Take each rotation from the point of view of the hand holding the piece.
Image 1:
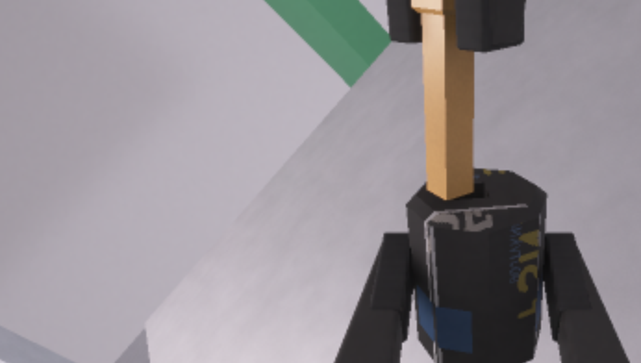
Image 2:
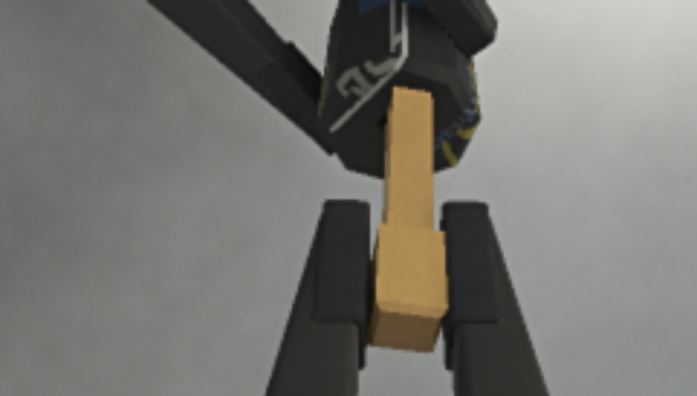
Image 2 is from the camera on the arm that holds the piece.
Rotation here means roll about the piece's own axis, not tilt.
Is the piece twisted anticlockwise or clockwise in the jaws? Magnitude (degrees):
clockwise, 9°
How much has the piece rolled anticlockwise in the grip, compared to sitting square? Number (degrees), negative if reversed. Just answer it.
-9
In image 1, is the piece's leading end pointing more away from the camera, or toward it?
away
